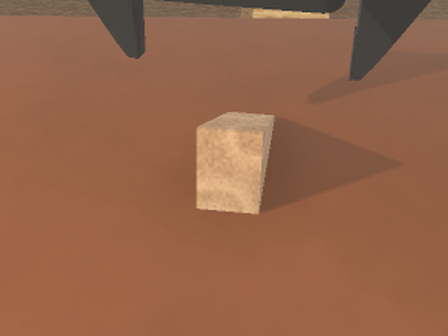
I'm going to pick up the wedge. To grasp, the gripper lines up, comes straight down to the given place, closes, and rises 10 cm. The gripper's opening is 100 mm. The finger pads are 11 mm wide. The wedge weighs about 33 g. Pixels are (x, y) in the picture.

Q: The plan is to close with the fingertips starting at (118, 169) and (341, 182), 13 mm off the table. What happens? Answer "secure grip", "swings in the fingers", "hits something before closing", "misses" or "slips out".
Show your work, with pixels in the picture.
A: Way in: clear.
The fingers overlap it by 27 mm from their tips.
Width at the pads: 27 mm
Once gripped, the pads press on it head-on.
Weight: about 33 g
Center of mass: (238, 147), 24 mm horizontally from the middle of where it's gripped
The pads can hold that.
Answer: secure grip
